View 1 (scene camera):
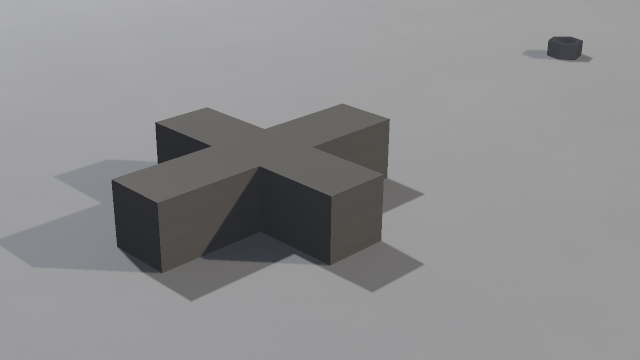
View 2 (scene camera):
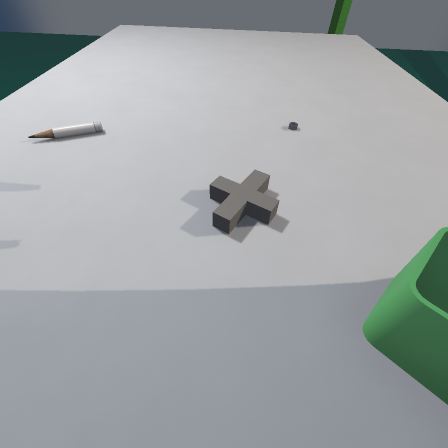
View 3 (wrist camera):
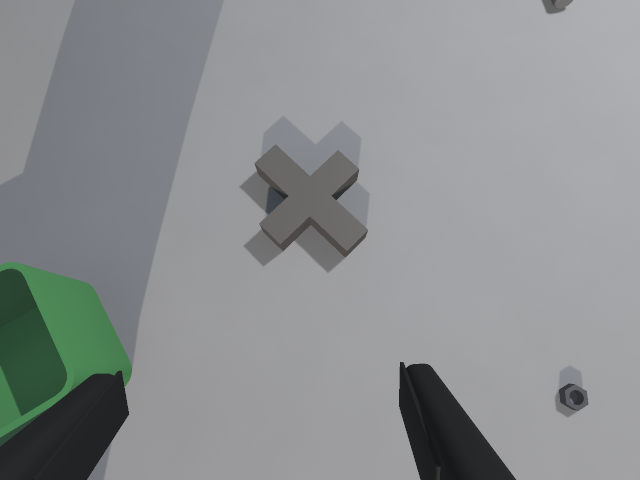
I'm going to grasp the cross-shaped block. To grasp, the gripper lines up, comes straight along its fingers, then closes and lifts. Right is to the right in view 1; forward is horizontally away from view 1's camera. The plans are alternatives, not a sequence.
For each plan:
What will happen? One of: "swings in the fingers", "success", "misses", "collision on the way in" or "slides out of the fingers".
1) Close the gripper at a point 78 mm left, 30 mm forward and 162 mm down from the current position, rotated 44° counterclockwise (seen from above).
success
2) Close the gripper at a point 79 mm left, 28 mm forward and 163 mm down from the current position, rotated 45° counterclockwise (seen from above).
success
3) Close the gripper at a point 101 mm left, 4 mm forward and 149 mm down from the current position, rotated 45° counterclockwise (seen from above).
misses
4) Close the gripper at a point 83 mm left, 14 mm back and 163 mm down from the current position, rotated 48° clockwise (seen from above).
success
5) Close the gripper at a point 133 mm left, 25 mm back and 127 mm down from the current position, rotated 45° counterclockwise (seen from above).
misses
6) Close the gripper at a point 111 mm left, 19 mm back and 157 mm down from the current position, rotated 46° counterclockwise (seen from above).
success
